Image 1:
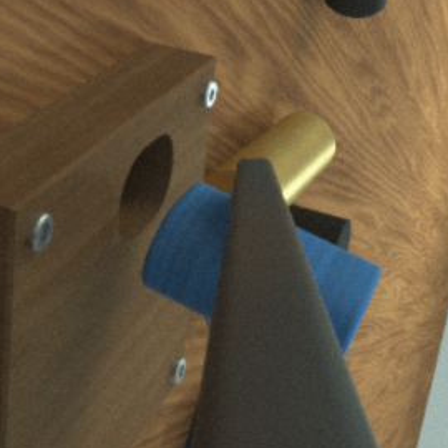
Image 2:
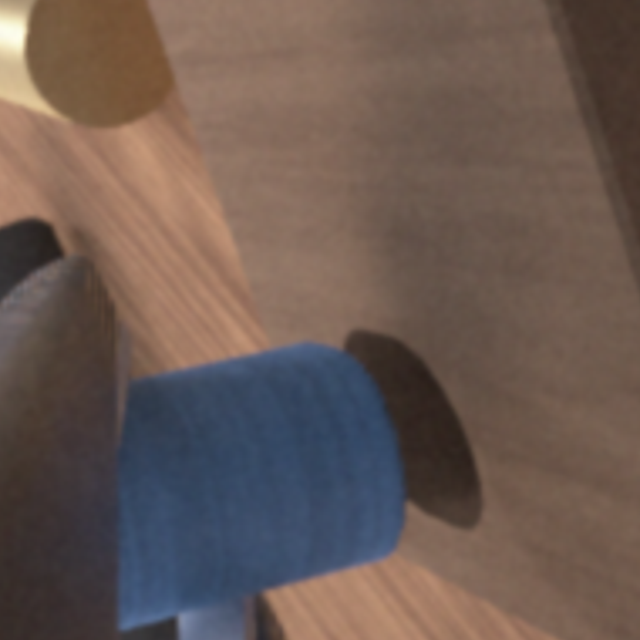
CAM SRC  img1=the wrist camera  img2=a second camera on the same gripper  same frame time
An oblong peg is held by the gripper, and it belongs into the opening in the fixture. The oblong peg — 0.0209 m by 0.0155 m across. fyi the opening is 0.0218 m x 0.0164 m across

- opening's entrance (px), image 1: (147, 186)
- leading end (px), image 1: (171, 231)
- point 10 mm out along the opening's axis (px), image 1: (202, 202)
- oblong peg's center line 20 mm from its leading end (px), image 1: (284, 287)
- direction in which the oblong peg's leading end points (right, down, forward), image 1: [-0.89, -0.39, 0.25]
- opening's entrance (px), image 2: (409, 427)
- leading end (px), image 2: (347, 446)
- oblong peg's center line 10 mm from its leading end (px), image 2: (222, 476)
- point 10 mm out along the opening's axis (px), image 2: (299, 479)
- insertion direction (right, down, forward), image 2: [0.88, -0.35, 0.31]
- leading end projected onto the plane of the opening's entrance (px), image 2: (434, 405)
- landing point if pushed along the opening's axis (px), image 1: (128, 219)
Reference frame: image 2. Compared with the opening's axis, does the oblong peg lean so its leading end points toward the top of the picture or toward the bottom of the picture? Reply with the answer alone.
down
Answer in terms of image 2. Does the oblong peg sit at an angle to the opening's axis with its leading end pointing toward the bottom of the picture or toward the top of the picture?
down
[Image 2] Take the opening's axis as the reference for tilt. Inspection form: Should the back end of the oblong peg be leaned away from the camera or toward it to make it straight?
The back end should be leaned 4° away from the camera.
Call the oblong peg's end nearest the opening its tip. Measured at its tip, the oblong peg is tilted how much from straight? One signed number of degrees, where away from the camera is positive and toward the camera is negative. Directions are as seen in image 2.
+4°
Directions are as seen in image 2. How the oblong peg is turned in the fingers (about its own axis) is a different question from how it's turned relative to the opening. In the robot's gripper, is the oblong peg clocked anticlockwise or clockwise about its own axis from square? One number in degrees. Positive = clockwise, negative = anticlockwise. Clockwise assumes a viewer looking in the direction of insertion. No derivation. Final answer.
-1
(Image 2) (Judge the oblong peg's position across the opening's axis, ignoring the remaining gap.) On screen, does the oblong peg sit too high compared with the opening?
Yes
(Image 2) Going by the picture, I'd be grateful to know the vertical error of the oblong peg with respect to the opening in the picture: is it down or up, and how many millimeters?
Up, 0.7 mm
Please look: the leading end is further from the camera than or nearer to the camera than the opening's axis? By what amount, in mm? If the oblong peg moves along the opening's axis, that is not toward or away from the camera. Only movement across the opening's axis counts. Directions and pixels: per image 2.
7.3 mm nearer
